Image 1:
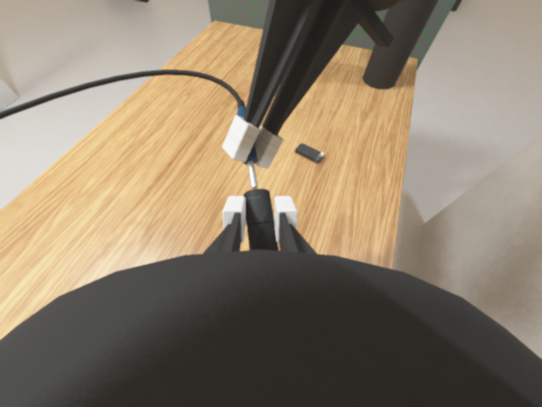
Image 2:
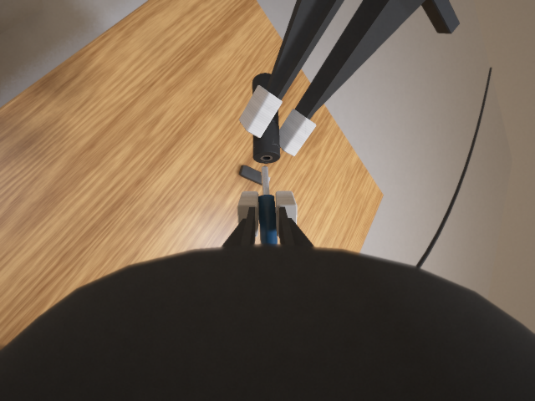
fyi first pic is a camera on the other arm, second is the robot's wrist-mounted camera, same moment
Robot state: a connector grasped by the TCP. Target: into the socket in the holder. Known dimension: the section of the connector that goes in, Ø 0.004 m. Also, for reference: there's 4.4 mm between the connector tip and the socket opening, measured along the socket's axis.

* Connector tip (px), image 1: (254, 188)
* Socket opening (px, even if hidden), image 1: (256, 193)
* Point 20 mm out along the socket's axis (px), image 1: (252, 163)
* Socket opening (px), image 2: (266, 158)
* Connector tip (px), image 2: (264, 167)
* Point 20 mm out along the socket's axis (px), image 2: (267, 191)
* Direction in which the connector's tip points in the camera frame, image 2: [-0.05, -0.96, 0.26]
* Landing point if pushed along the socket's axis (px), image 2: (264, 160)
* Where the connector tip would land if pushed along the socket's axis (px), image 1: (255, 195)
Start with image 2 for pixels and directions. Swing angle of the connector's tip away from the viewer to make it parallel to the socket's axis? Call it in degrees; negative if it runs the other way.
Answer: 0
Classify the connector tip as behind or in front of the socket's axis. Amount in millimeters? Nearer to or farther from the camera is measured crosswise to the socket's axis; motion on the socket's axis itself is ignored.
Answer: 2.3 mm behind
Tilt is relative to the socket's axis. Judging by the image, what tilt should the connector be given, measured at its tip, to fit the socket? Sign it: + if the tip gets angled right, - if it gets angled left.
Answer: 2°
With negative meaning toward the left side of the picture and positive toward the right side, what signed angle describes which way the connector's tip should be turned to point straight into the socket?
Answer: +2°
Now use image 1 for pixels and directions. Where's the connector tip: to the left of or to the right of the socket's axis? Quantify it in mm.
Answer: 0.5 mm left
